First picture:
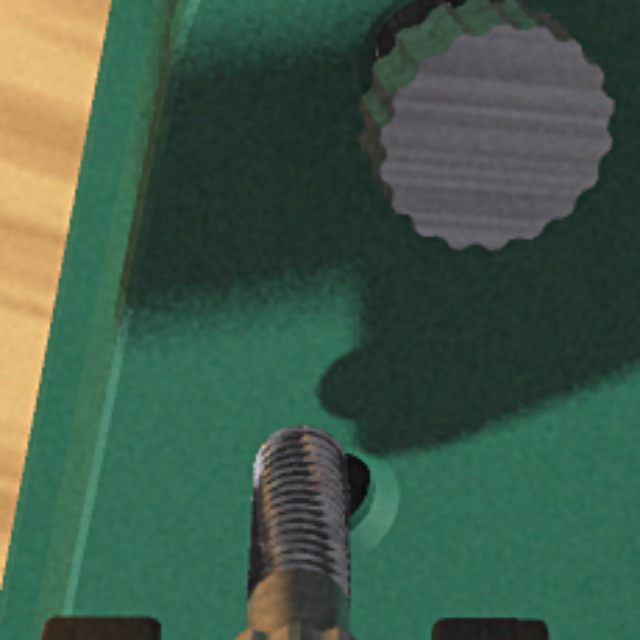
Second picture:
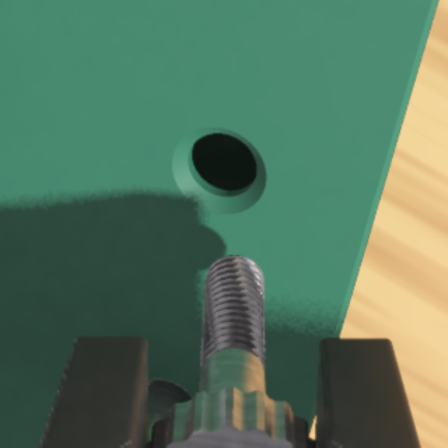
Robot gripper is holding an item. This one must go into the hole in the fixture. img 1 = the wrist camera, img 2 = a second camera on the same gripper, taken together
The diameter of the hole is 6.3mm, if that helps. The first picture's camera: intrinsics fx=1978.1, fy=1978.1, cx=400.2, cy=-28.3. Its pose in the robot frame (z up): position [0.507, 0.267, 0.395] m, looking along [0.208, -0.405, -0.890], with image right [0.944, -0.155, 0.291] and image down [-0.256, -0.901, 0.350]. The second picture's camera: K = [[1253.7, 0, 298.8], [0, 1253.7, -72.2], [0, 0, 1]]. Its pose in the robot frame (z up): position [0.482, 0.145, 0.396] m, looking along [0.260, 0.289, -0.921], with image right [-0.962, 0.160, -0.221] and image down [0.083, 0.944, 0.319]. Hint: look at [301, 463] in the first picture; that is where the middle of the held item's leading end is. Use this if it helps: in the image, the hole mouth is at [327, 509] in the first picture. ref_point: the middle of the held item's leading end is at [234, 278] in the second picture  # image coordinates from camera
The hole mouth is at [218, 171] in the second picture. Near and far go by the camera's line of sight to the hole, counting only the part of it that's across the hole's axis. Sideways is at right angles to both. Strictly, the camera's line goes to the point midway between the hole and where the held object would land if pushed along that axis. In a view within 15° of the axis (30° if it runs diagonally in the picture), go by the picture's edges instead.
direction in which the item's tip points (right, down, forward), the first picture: [-0.04, -0.35, 0.94]

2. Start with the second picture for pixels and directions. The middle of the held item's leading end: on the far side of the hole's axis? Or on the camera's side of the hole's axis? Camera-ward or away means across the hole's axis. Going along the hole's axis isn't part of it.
far side

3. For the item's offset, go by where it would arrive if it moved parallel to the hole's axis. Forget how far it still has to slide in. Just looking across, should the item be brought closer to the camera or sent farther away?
closer
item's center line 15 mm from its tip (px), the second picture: [232, 403]
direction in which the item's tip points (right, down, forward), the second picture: [-0.04, -0.35, 0.94]
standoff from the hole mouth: 5 mm
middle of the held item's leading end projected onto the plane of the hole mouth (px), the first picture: [278, 411]
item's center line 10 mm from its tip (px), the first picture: [299, 584]

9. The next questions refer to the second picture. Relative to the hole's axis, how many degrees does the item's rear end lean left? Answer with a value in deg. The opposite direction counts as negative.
-14

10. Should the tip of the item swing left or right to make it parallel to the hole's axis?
right

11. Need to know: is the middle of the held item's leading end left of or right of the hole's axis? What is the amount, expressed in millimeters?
right, 5 mm
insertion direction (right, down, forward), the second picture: [0.22, -0.32, 0.92]
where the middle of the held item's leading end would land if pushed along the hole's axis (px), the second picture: [249, 245]
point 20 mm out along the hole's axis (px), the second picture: [140, 310]

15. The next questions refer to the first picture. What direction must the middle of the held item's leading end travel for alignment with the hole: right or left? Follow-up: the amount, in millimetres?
0 mm

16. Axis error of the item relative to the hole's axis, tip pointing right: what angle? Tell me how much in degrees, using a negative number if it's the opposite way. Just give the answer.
14

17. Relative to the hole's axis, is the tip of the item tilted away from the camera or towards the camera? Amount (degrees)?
away, 6°

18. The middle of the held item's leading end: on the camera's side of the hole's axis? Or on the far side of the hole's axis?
camera's side

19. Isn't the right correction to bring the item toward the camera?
No
